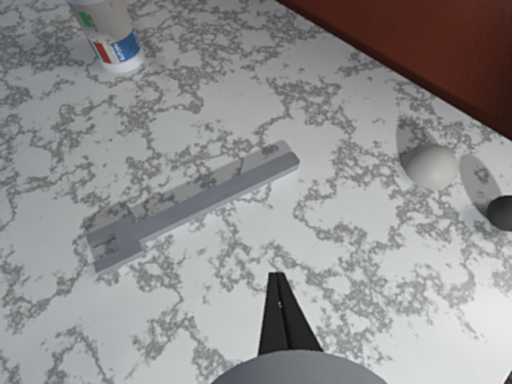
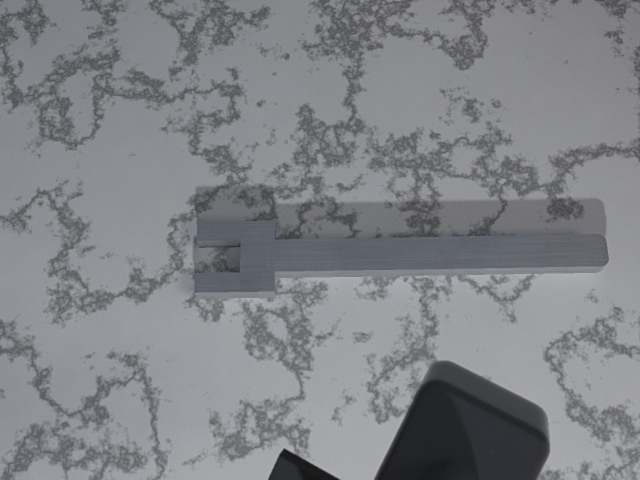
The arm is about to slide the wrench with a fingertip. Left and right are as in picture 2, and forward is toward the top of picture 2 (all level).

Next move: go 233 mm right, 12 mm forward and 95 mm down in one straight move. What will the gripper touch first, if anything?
Nothing
